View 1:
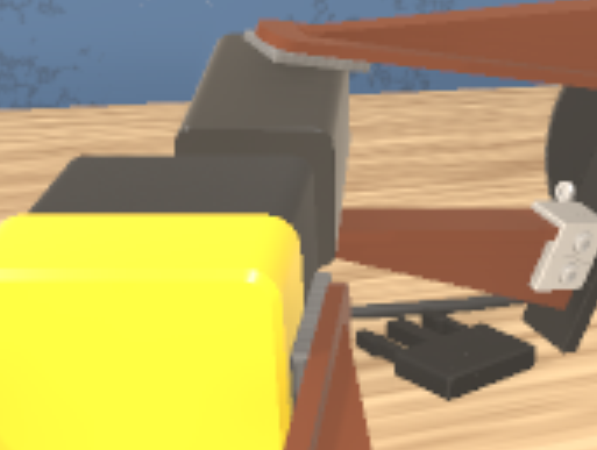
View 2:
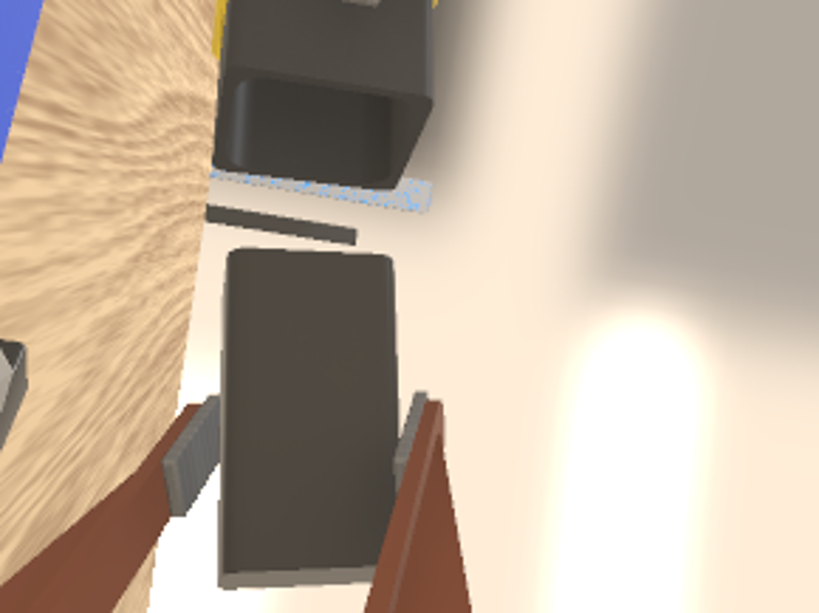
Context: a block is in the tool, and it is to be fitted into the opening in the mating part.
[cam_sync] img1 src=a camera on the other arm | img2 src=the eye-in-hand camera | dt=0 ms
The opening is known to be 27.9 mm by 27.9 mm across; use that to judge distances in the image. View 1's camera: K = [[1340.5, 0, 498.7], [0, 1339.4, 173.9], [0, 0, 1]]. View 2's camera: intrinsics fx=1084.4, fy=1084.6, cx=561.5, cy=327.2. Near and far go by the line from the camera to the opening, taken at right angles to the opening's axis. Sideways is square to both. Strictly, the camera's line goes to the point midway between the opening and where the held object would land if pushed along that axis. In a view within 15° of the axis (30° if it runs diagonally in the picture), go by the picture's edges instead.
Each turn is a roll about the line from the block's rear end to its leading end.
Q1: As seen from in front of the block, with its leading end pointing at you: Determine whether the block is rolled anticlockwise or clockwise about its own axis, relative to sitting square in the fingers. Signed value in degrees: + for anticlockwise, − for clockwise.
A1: 20
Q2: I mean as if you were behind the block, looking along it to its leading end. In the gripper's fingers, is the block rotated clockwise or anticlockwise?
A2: clockwise
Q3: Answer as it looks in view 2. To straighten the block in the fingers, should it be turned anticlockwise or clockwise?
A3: anticlockwise
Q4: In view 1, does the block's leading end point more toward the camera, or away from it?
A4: toward
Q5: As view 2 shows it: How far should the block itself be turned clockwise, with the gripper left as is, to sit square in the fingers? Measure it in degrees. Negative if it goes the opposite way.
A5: -20
